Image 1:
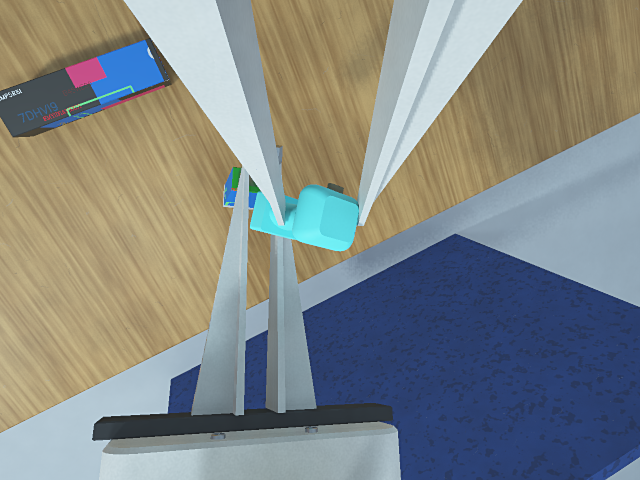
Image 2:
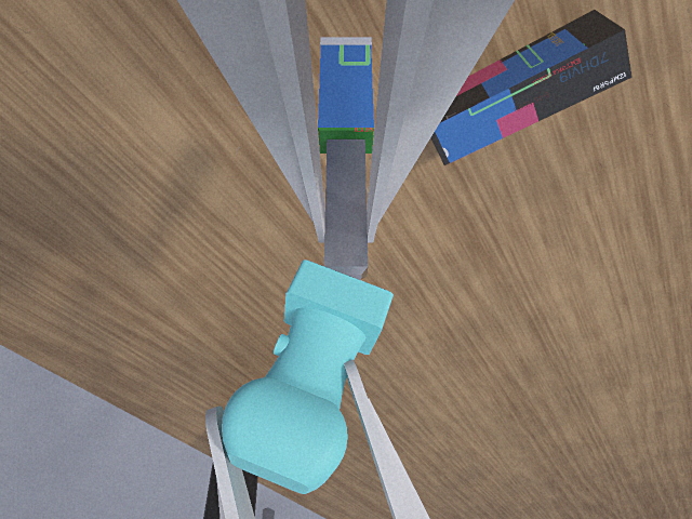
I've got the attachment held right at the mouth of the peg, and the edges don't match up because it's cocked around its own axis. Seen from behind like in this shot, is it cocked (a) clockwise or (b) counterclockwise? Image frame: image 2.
a
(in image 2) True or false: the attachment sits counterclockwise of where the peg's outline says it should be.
False.
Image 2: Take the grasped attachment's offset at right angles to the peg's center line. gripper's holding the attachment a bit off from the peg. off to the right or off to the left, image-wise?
to the left
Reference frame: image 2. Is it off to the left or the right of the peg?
left
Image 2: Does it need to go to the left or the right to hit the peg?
right
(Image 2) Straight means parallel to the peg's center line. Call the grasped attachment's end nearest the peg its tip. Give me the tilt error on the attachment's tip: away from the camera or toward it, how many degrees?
Away from the camera, 10°
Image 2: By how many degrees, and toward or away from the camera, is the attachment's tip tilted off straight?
10 degrees, away from the camera.
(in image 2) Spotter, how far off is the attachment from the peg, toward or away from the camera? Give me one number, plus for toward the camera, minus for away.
+33 mm
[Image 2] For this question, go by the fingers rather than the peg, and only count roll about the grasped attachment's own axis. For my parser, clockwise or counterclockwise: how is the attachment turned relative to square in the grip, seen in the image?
clockwise
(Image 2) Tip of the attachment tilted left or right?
Right
